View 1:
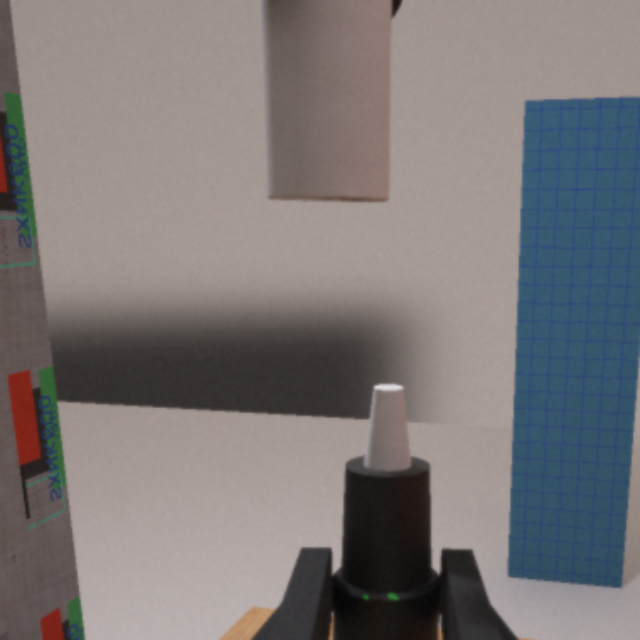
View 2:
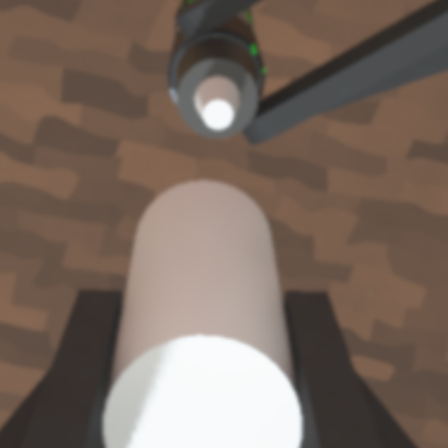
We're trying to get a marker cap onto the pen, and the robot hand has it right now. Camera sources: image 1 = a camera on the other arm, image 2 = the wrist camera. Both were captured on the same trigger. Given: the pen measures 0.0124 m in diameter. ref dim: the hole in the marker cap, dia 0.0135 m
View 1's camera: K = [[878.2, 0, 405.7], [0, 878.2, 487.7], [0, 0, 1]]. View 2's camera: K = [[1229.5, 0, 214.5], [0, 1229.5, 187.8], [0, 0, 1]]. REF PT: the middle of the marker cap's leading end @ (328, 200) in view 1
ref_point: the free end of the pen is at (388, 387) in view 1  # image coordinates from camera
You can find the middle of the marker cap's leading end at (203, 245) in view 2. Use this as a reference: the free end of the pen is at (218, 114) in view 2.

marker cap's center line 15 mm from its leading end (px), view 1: (327, 71)
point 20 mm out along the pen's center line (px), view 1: (390, 224)
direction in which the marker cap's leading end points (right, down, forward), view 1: [-0.02, 0.96, 0.29]
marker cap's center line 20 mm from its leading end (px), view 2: (203, 309)
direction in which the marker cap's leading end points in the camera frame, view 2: [-0.01, -0.27, 0.96]
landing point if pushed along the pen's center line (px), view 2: (203, 191)
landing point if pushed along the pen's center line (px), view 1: (329, 377)
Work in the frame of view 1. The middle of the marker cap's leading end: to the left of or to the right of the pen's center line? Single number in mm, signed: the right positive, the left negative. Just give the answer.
-7.7
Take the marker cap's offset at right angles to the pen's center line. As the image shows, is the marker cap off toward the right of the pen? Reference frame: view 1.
No
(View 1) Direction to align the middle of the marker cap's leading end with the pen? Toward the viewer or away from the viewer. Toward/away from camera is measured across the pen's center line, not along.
toward
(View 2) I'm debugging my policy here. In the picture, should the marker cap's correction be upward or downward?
Upward
